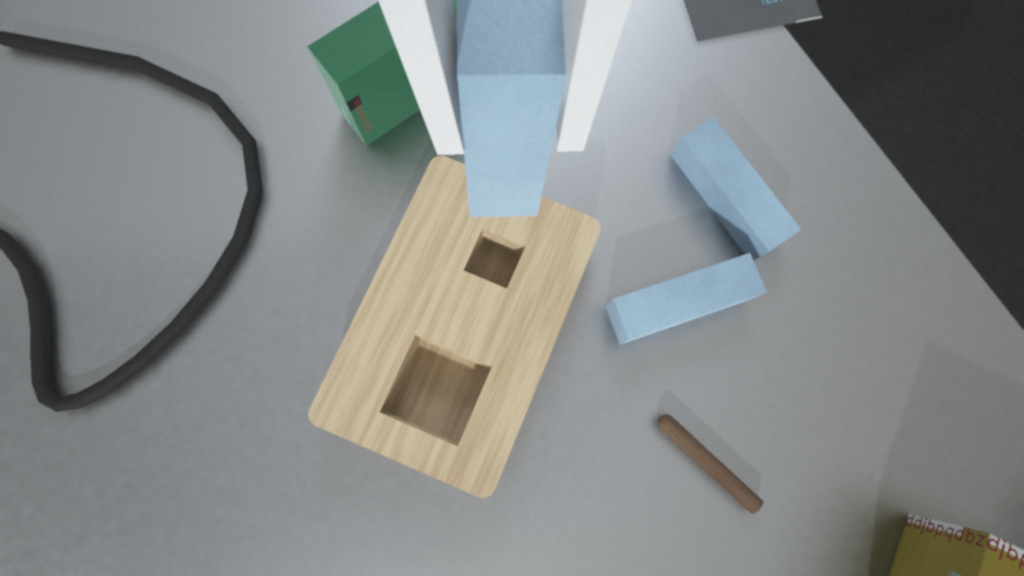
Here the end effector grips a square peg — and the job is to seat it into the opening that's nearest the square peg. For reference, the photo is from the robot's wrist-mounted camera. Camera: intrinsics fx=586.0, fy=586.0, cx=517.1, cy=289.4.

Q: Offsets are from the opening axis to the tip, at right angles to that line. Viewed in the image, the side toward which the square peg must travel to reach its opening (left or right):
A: Left
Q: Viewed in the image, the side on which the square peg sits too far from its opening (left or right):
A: Right
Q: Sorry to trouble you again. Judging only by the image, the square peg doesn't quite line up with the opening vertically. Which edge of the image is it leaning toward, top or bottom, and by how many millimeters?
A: Bottom, 1 mm
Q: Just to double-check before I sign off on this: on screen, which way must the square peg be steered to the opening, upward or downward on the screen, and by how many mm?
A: Upward, 1 mm
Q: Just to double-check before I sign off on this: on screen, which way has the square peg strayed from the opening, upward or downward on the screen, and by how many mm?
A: Downward, 1 mm
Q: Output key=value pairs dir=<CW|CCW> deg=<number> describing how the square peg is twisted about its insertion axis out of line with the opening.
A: dir=CCW deg=25
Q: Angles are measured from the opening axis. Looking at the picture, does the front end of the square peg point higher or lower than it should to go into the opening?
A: lower
